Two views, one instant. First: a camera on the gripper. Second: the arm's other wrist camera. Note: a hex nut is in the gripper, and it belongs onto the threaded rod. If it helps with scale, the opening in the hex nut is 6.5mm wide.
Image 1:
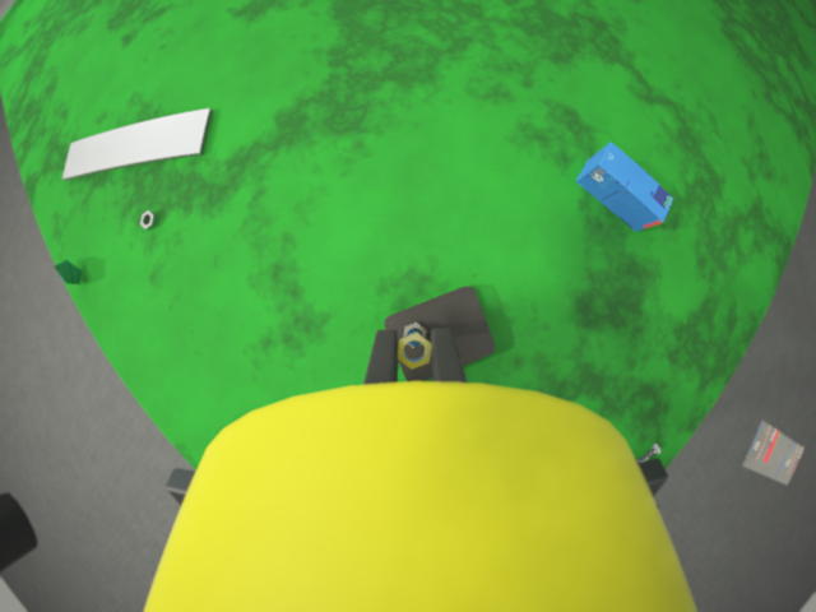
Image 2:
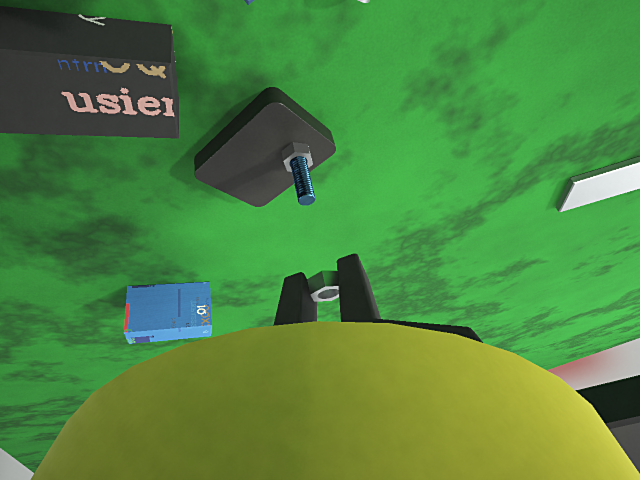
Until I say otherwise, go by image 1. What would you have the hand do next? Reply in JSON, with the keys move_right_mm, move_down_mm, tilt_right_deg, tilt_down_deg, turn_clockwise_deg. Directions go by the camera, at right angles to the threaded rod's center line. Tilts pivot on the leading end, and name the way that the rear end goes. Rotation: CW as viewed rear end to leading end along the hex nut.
{"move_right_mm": 0.2, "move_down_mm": 0.1, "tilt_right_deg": 0, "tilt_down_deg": 0, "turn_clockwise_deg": 0}
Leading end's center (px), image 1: (414, 348)
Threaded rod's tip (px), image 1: (414, 339)
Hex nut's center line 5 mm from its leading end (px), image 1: (414, 351)
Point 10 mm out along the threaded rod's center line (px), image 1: (414, 342)
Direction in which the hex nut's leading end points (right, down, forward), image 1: [0.02, -0.01, 1.00]
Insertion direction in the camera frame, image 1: [0.02, -0.01, 1.00]
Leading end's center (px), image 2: (324, 278)
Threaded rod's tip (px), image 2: (306, 200)
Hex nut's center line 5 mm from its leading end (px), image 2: (328, 293)
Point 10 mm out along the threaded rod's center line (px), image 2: (312, 225)
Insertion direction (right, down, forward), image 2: [-0.19, -0.83, 0.52]
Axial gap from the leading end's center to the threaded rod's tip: 28.8 mm
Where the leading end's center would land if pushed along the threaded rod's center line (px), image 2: (307, 200)
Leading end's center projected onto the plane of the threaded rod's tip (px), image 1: (414, 339)
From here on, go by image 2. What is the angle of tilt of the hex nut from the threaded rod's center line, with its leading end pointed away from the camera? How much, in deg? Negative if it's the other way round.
0
